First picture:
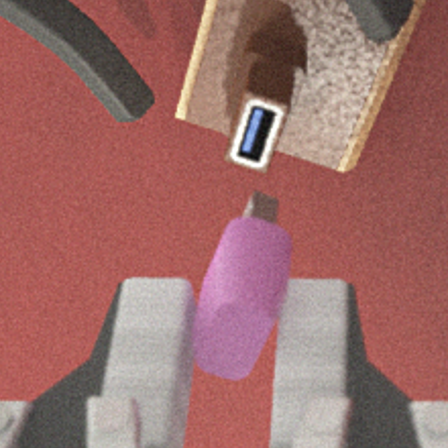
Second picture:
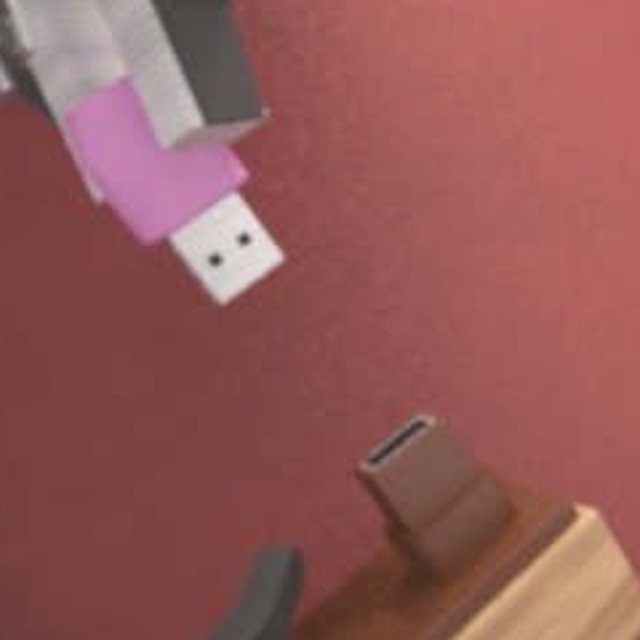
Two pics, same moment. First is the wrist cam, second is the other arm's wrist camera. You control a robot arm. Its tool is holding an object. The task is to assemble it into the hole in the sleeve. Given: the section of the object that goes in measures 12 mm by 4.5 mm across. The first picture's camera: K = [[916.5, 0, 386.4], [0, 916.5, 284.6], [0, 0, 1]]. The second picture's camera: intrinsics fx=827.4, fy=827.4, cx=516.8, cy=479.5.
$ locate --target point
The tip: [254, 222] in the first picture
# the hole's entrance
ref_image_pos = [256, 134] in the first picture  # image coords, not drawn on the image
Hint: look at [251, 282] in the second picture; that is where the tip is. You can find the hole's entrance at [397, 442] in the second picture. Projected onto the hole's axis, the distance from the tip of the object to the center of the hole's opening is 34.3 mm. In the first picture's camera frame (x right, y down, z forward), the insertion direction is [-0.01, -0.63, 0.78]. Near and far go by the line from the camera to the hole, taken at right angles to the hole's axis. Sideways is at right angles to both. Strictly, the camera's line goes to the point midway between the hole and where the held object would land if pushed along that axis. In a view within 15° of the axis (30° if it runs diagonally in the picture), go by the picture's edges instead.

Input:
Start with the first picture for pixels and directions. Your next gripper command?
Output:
Tilt the object's rear end 2 deg to the far side, pivoting on its tip. Roll it 4 deg counterclockwise, as seen from its rear end. Move the object 2.7 mm left and 3.6 mm to the far side. Then guide it straight in.
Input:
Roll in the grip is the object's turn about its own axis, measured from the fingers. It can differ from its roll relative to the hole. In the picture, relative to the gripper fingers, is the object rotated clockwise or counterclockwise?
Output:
It's rotated clockwise.
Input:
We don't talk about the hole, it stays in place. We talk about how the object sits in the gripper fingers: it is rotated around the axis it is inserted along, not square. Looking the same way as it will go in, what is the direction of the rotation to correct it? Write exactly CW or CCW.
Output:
CCW
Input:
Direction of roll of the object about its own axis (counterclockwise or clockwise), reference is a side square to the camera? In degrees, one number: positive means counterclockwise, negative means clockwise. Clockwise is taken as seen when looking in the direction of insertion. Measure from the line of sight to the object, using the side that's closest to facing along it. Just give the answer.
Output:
-12
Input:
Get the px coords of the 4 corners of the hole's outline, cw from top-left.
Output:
[252, 103], [277, 111], [259, 164], [235, 156]
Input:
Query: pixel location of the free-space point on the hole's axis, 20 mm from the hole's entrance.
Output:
[244, 189]
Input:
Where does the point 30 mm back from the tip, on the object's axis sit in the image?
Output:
[234, 338]
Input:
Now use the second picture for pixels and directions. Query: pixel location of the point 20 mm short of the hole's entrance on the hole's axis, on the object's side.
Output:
[330, 345]
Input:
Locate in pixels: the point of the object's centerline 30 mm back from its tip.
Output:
[110, 97]
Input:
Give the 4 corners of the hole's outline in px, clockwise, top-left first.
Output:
[363, 463], [418, 418], [431, 421], [375, 467]
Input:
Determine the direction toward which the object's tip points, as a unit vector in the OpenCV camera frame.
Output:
[0.50, 0.74, 0.45]
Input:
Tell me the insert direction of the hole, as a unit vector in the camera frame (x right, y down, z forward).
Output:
[0.48, 0.76, 0.44]
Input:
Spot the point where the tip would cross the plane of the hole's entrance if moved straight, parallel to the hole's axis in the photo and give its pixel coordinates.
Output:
[374, 455]
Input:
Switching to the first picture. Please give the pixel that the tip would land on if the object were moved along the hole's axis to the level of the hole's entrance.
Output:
[273, 121]
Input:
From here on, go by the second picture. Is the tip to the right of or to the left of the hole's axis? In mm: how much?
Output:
left, 4.4 mm
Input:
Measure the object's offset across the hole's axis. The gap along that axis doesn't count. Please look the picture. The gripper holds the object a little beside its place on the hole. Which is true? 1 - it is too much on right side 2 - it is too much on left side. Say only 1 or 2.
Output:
2
